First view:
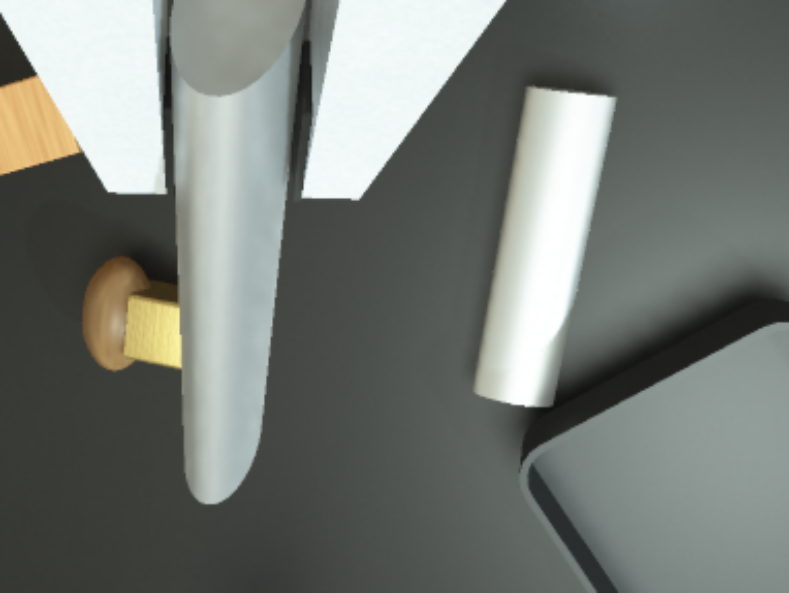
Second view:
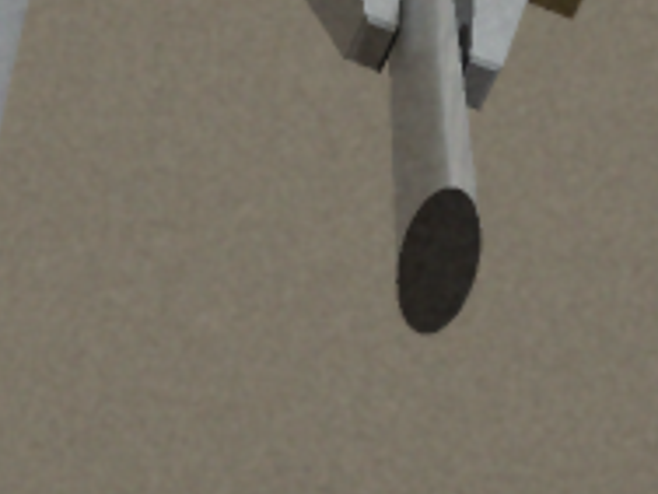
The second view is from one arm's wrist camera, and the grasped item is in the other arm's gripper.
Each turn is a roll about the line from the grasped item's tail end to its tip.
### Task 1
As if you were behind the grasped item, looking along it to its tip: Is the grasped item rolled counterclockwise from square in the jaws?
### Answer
No
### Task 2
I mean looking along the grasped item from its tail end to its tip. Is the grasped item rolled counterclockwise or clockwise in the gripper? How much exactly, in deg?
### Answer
Clockwise, 13 deg
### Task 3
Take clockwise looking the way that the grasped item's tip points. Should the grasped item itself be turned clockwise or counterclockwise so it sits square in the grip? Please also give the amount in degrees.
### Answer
Counterclockwise, 13 deg
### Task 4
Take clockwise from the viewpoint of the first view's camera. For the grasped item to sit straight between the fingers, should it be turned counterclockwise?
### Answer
Yes
